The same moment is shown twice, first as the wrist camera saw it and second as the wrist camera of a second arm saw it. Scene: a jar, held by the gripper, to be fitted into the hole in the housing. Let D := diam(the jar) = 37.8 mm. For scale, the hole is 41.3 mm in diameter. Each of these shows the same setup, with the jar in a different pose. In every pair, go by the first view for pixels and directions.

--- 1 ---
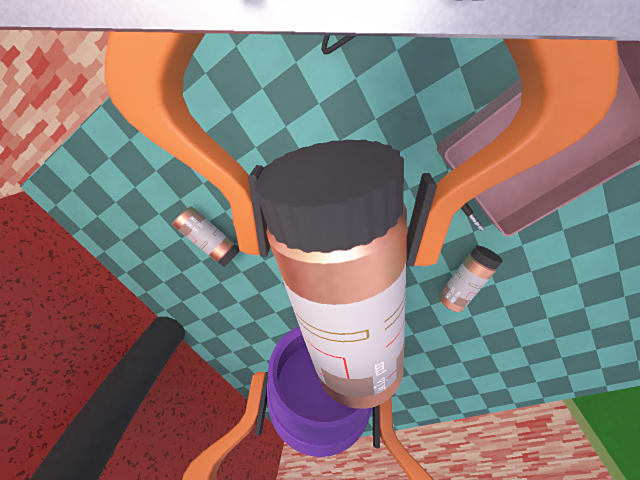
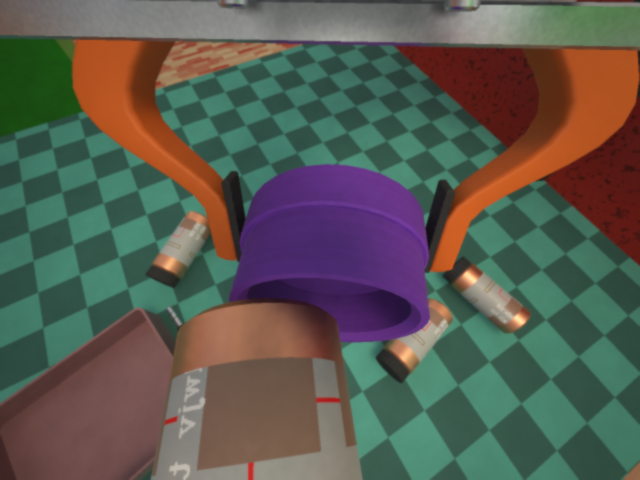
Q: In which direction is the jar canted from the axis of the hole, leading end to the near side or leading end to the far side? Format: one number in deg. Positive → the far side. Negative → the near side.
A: 5
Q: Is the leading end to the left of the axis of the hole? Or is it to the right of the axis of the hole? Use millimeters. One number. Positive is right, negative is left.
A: 15.8
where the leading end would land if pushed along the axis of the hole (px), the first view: (358, 368)
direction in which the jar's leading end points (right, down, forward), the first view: [0.17, 0.78, 0.61]
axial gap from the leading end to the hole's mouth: 3.9 mm

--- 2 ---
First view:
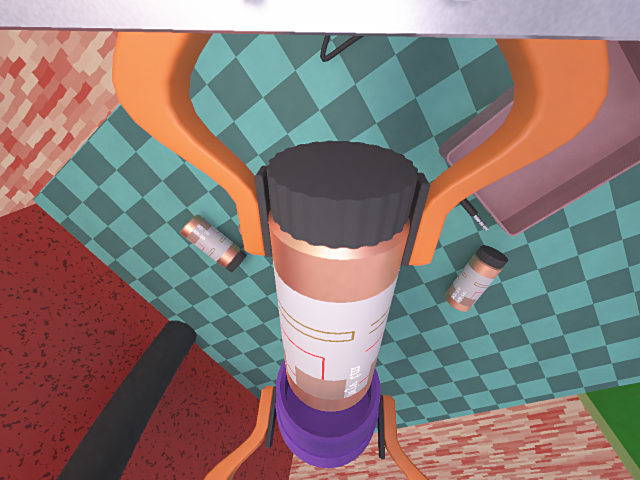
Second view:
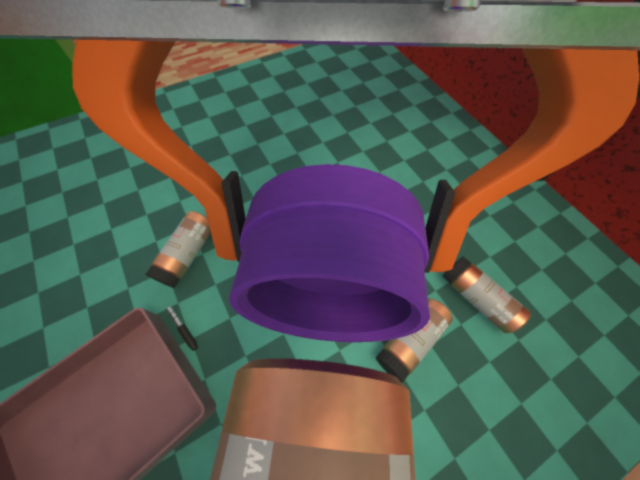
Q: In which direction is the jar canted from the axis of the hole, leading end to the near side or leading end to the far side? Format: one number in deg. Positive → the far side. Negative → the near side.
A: 0
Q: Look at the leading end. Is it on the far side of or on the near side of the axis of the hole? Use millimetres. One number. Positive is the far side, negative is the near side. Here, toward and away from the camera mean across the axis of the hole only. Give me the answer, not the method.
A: 0.0
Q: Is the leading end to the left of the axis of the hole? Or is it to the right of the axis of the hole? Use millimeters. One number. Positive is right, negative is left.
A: 0.0
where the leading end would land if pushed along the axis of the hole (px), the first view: (328, 381)
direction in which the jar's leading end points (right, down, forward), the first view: [-0.01, 0.80, 0.60]
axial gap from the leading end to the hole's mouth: 13.3 mm

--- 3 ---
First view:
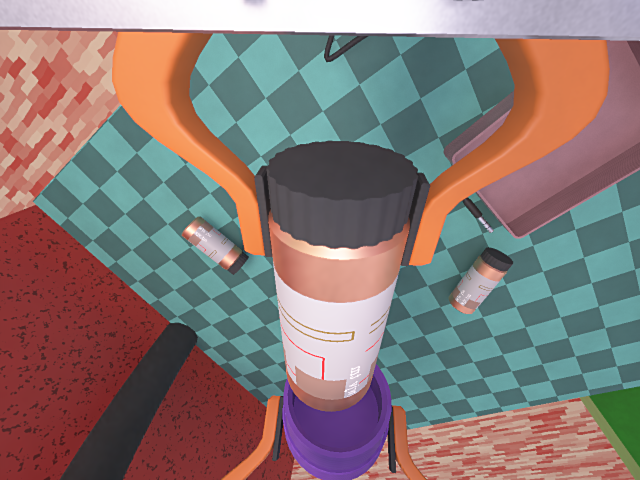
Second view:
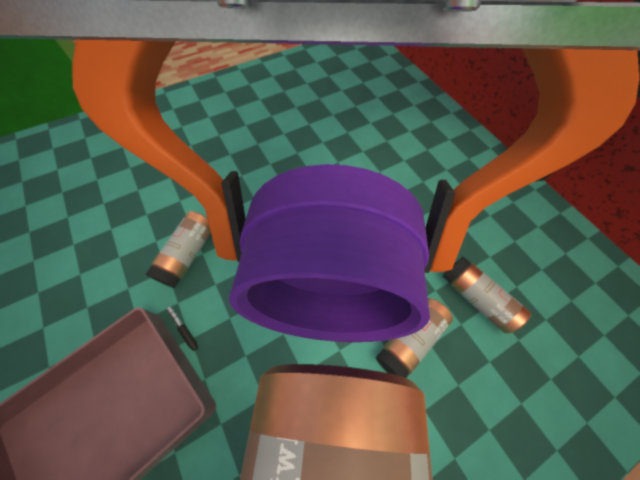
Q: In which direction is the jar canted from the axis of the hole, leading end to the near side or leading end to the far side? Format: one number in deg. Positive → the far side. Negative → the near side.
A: 0
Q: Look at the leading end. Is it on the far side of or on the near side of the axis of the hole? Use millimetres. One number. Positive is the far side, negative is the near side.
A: 4.5
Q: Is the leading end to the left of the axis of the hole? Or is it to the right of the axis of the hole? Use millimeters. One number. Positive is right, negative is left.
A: -4.6
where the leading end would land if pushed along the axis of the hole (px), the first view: (328, 381)
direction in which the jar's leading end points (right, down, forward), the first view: [-0.01, 0.80, 0.60]
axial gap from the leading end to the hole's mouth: 13.1 mm

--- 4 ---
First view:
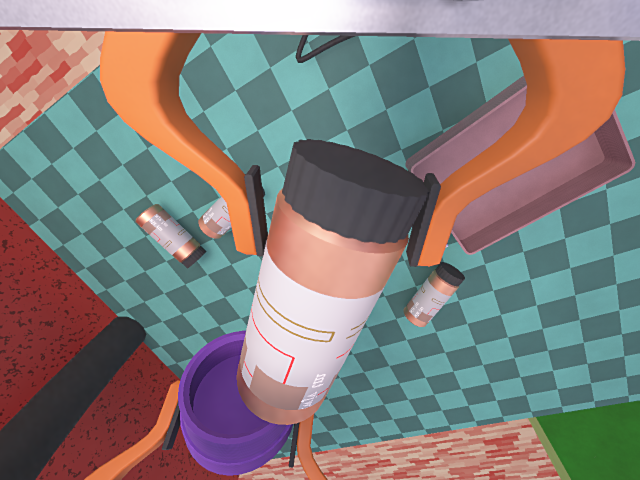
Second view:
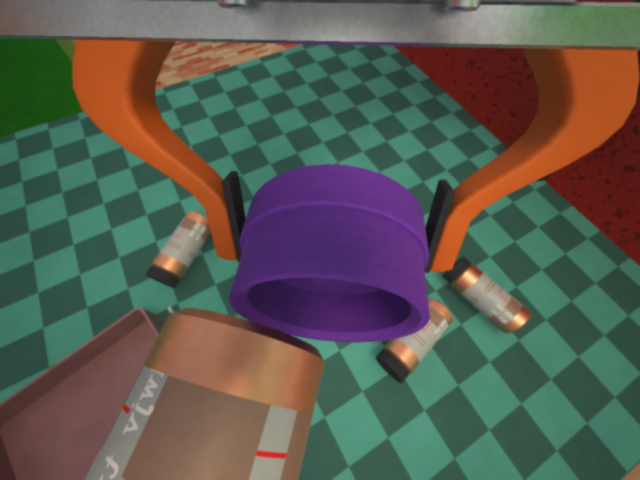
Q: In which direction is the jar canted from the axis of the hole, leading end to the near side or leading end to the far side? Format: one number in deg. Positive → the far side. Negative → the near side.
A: -2
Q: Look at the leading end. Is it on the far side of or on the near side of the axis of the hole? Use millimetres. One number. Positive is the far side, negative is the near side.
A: -4.6
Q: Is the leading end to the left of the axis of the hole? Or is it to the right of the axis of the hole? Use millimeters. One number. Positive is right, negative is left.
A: 17.4
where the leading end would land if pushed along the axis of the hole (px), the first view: (281, 385)
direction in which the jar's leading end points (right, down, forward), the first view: [-0.28, 0.82, 0.50]
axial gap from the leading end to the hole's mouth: 5.8 mm

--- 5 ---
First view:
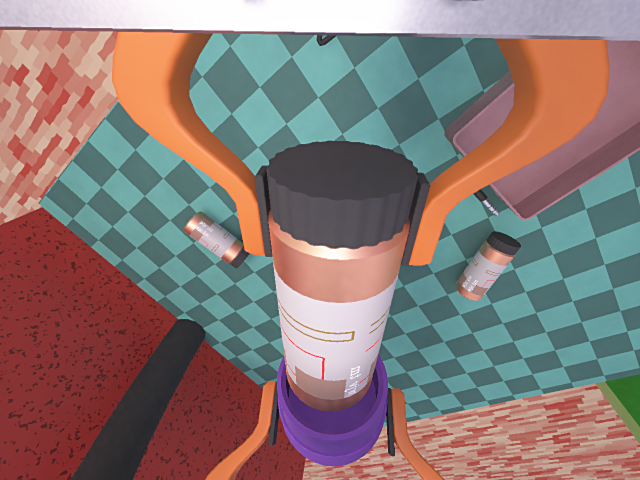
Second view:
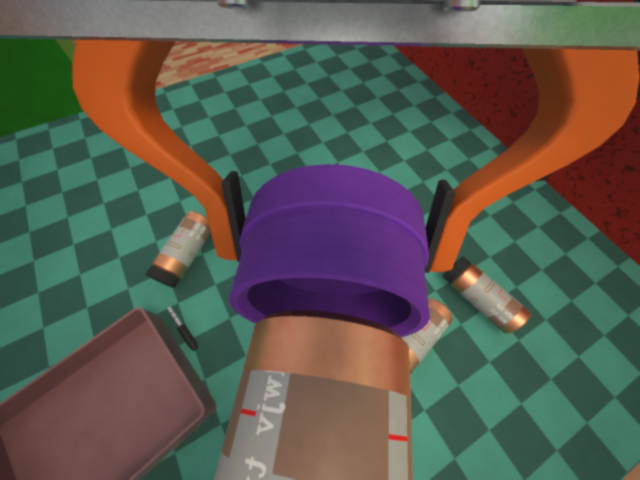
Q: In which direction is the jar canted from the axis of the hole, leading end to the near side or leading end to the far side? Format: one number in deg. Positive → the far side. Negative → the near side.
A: -1
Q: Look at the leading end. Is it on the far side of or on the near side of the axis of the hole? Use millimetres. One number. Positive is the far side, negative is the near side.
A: 2.1
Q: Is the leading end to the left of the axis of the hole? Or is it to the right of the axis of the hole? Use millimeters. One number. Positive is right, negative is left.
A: -1.1
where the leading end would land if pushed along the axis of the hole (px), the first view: (329, 370)
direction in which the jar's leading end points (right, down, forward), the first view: [-0.01, 0.80, 0.60]
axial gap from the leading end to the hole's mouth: 3.3 mm

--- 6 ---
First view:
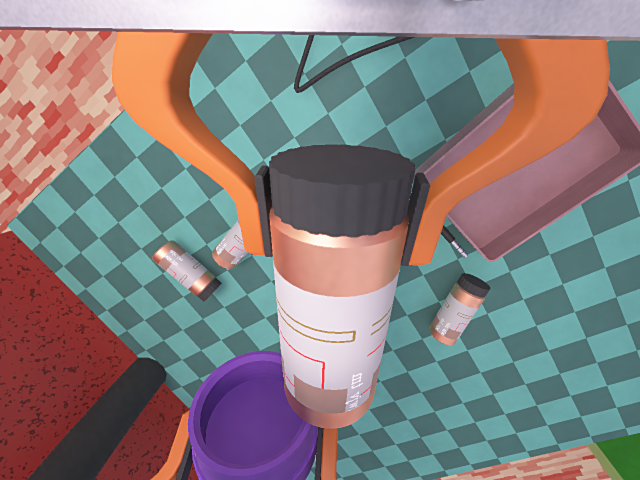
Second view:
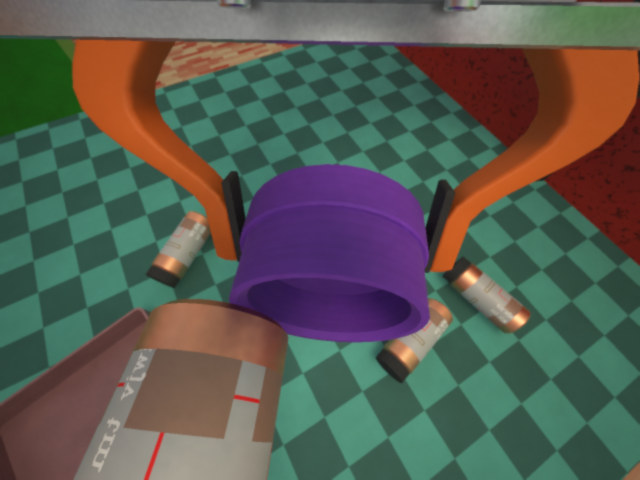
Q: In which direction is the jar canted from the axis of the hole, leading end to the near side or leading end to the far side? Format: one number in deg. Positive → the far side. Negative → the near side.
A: 2
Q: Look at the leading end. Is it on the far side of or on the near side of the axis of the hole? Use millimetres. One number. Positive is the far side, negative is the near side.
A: 4.3
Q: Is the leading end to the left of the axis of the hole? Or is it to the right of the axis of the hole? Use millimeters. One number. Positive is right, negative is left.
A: 30.8
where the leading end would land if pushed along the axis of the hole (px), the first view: (329, 384)
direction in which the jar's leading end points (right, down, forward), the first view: [-0.02, 0.86, 0.52]
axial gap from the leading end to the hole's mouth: 1.3 mm
